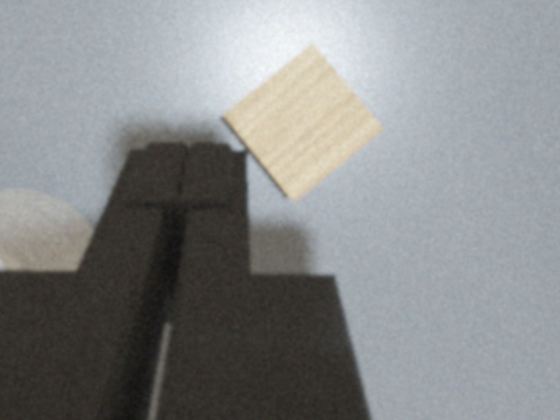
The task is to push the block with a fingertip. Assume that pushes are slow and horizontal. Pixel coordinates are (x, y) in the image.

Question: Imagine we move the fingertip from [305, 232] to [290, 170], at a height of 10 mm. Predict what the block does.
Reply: It slides, and turns clockwise by about 15° (seen from above).
